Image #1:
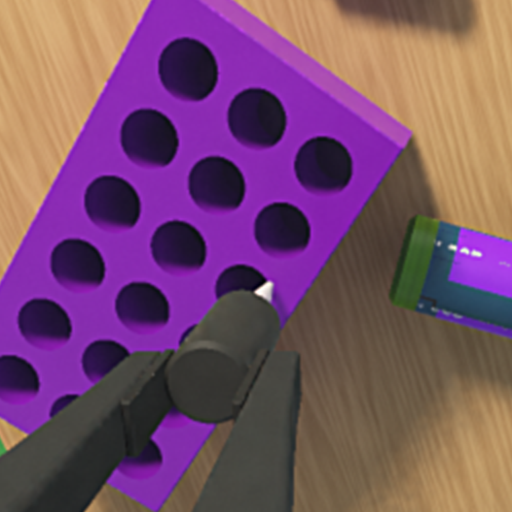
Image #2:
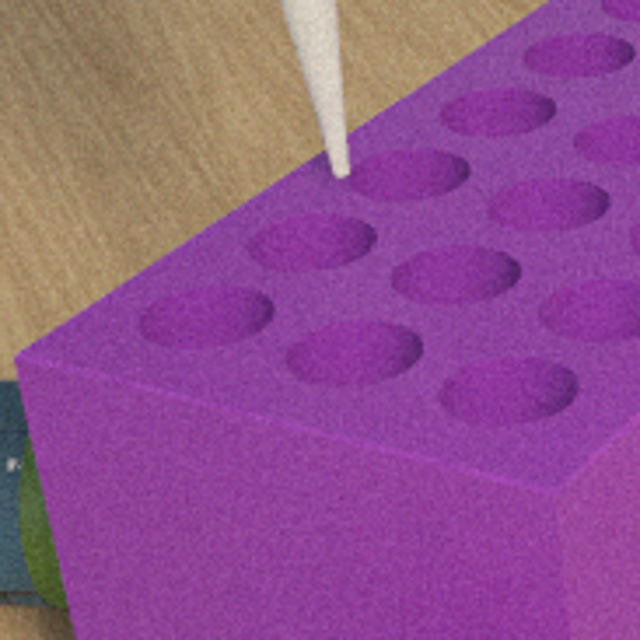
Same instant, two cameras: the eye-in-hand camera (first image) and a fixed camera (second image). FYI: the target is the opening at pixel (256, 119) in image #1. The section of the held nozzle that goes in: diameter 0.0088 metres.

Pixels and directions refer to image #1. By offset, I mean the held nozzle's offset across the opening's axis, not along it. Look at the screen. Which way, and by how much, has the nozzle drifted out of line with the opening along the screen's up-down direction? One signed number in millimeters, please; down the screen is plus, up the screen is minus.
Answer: +40.4 mm
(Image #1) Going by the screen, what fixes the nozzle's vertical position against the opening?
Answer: Bring it higher
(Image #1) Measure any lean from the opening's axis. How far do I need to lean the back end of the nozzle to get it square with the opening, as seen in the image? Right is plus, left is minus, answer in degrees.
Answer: -2°
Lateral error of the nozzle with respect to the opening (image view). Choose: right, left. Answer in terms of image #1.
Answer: Right
